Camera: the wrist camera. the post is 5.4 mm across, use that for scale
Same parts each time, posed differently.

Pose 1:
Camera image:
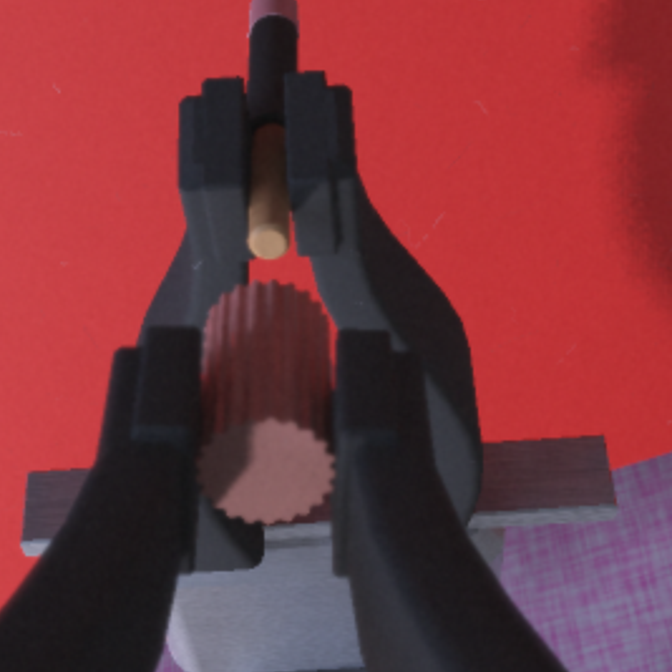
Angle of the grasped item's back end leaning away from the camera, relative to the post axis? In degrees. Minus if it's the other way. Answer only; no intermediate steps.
0.0
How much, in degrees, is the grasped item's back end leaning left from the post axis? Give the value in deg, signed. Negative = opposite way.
0.0
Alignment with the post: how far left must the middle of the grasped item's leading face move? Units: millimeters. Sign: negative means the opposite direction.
0.0
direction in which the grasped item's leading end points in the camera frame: [-0.01, -0.54, 0.84]

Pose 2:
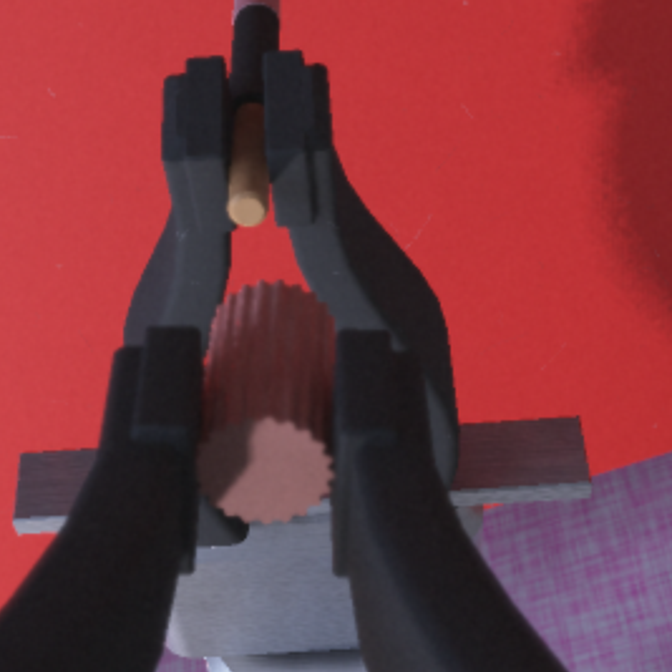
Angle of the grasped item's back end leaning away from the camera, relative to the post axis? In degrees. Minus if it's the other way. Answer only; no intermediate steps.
1.0
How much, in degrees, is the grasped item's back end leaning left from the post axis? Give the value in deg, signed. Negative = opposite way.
2.3
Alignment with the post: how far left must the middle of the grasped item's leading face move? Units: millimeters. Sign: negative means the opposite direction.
3.6
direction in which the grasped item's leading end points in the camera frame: [0.03, -0.53, 0.85]

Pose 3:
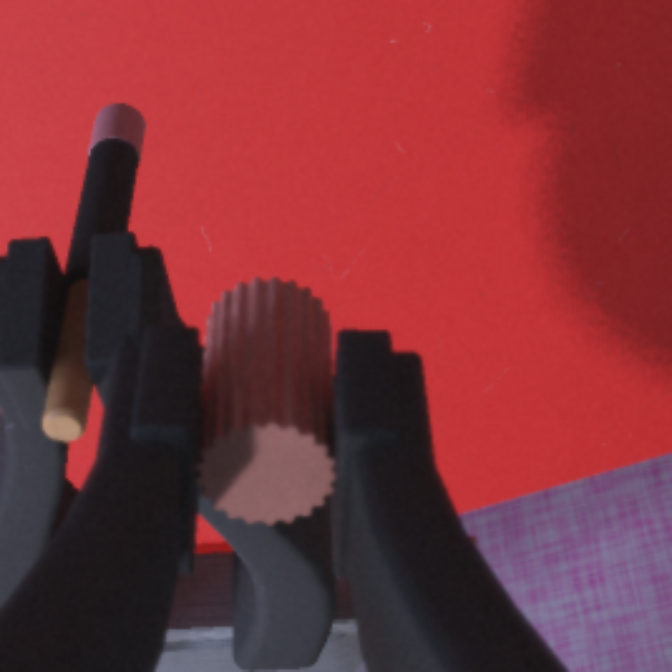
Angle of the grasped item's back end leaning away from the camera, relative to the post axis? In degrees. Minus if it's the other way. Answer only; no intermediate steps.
-0.1
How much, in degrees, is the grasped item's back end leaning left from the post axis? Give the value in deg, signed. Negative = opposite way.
0.1
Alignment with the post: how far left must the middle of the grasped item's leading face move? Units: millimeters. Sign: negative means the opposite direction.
22.8
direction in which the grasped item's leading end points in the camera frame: [0.00, -0.57, 0.82]

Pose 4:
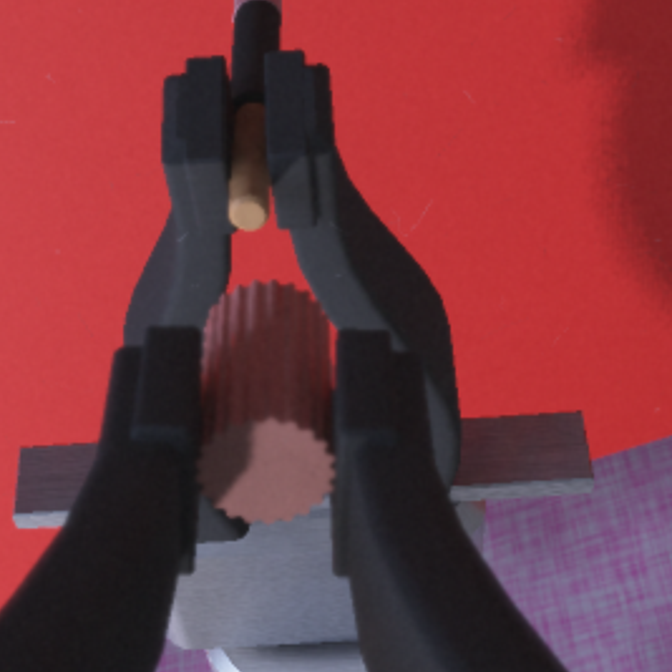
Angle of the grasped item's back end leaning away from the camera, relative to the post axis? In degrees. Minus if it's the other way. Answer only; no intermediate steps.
0.0
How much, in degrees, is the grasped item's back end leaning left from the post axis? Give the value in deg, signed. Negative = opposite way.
0.0
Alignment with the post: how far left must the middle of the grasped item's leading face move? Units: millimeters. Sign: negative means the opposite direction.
2.7
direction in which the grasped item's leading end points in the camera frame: [-0.01, -0.54, 0.84]

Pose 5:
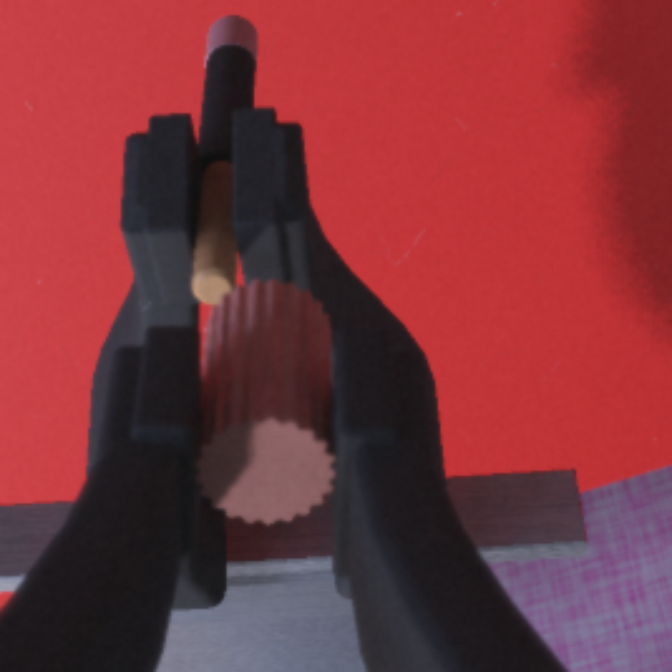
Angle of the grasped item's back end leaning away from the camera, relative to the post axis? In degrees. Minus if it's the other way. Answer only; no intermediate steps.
0.0
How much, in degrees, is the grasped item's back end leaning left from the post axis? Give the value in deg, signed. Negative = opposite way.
0.0
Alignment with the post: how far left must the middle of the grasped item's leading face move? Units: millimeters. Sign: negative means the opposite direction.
6.6
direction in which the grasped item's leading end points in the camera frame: [-0.01, -0.54, 0.84]

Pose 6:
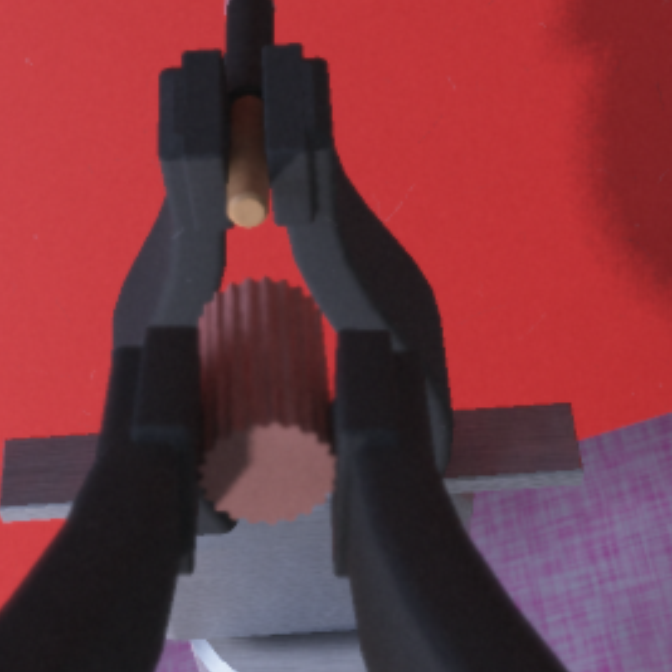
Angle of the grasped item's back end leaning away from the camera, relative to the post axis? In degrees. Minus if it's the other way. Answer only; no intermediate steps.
1.5
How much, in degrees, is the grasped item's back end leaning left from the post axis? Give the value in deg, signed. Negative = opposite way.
-1.8
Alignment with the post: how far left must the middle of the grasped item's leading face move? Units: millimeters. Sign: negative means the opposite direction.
1.5
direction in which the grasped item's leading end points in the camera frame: [-0.05, -0.57, 0.82]

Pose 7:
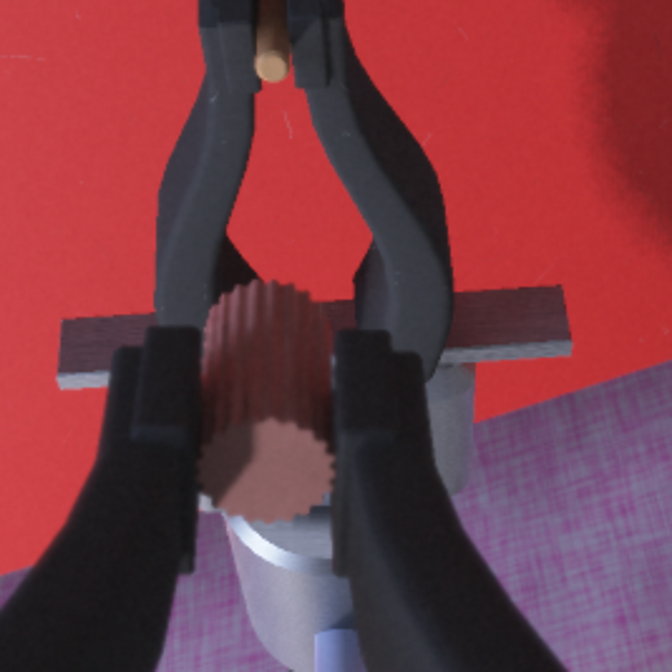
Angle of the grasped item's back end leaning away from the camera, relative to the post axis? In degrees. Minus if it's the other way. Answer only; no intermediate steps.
0.0
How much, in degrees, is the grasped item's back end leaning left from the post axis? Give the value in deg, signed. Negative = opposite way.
0.0
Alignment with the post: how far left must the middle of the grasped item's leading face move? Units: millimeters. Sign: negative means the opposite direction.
0.0
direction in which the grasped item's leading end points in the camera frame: [-0.01, -0.54, 0.84]

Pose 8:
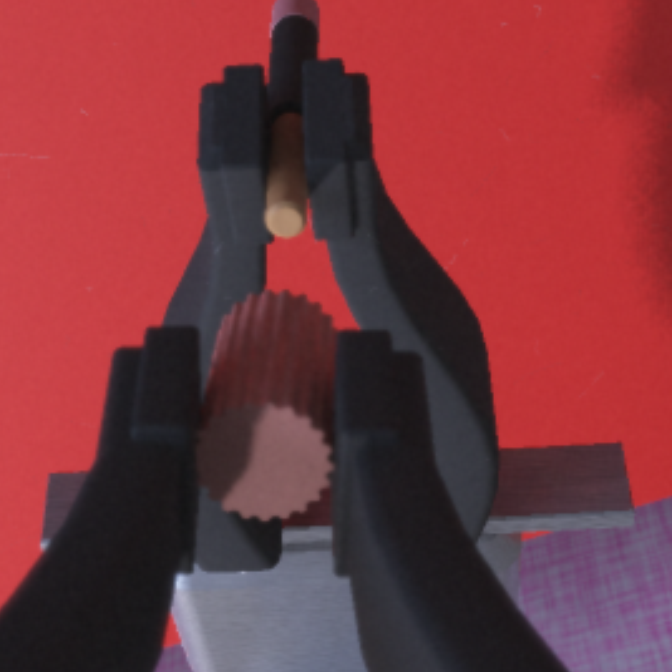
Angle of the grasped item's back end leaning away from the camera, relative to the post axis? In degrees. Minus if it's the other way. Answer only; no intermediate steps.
-5.0
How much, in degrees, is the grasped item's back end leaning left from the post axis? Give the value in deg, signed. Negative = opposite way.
2.9
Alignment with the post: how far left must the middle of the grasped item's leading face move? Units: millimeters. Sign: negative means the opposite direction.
-0.1
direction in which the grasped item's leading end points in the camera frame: [0.06, -0.42, 0.90]
